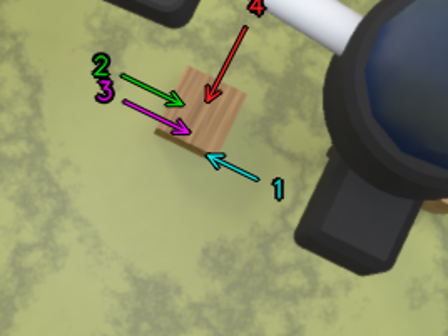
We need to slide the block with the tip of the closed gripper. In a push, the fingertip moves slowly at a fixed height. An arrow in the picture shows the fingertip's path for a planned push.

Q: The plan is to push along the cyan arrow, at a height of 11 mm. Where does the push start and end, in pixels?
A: From [257, 179] to [208, 155]

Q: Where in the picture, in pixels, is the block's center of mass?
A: [199, 114]

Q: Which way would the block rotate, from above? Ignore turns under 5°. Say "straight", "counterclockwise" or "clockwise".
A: clockwise
